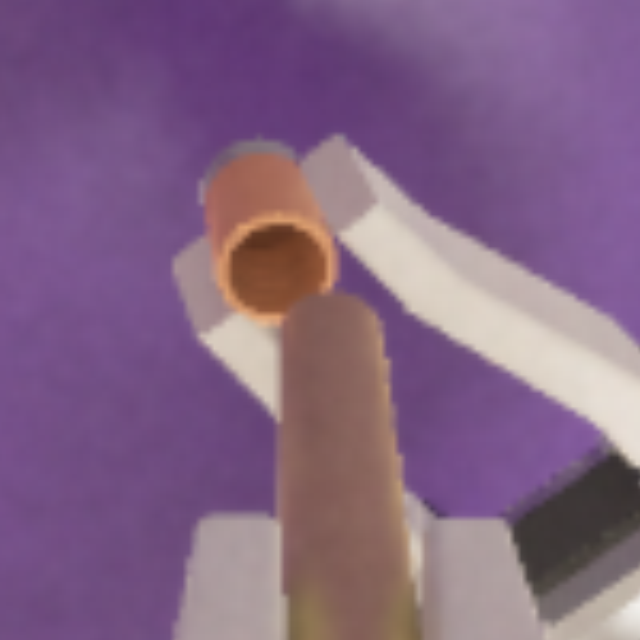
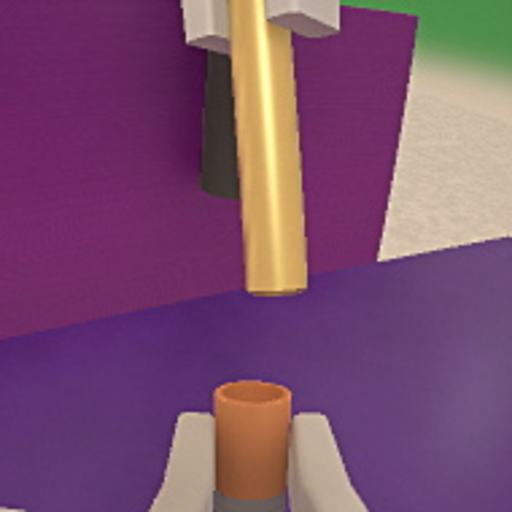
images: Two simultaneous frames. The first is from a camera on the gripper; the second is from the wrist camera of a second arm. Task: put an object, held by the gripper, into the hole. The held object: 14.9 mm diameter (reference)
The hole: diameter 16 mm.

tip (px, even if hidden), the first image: [329, 332]
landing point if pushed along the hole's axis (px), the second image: [273, 393]
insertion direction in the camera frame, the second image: [-0.02, 0.98, 0.20]
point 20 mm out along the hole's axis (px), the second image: [255, 313]
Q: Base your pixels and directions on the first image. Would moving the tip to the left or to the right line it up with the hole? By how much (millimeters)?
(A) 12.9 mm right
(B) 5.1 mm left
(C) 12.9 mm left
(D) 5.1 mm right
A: B
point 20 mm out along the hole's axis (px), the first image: [292, 329]
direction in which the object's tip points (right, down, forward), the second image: [0.06, 0.99, 0.13]
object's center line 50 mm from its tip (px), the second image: [264, 87]
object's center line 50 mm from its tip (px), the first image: [344, 536]
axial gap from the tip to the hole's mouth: 25.3 mm
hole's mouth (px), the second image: [253, 392]
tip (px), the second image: [277, 293]
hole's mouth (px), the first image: [277, 269]
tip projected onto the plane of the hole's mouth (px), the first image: [306, 256]
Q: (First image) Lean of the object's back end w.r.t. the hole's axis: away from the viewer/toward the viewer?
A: toward
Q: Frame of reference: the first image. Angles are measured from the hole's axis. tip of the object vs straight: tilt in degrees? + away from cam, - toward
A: +2°
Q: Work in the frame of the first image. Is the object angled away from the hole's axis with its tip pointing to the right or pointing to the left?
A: right
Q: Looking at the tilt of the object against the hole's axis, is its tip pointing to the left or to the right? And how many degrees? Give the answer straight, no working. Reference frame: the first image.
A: right, 6°
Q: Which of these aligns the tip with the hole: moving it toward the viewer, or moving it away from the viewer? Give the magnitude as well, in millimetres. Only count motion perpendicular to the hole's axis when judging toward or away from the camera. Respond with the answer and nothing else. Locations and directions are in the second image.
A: away, 0.9 mm
